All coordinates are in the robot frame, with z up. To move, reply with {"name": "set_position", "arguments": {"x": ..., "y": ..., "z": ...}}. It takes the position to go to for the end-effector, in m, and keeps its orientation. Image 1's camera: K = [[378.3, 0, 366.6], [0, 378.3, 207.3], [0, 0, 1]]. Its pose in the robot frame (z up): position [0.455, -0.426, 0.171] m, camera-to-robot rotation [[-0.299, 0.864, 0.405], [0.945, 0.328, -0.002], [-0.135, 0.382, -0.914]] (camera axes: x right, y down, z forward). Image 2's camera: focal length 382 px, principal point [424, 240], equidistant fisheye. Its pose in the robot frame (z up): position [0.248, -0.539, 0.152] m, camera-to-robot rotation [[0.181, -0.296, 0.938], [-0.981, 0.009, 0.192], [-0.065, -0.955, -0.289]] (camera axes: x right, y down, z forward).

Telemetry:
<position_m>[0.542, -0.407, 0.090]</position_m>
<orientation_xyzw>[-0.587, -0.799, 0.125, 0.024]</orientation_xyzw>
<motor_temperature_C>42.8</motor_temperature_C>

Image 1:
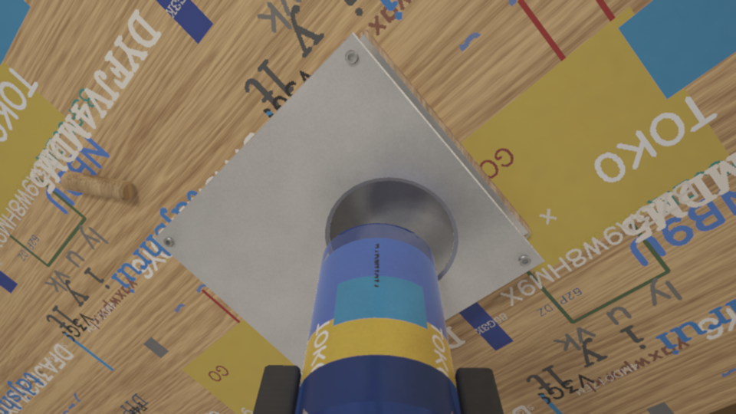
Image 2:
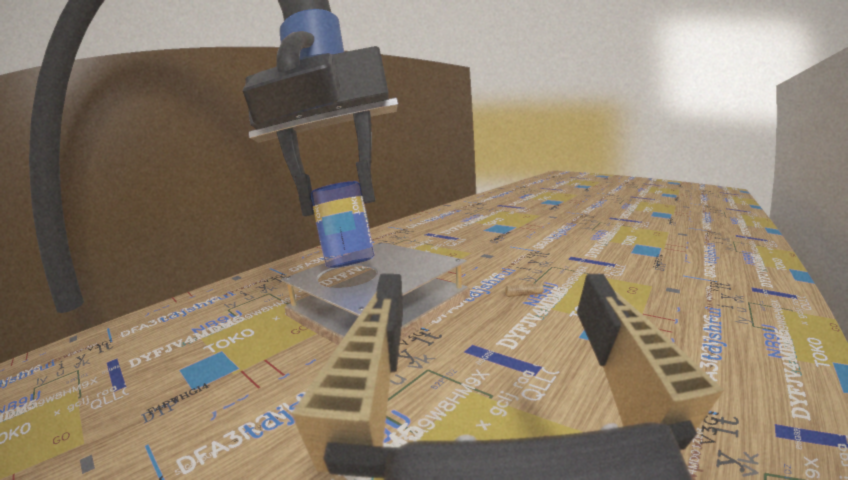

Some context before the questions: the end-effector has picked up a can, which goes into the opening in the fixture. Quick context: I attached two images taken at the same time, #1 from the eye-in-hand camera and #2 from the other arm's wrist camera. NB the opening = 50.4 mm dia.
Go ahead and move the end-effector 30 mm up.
{"name": "set_position", "arguments": {"x": 0.542, "y": -0.407, "z": 0.120}}
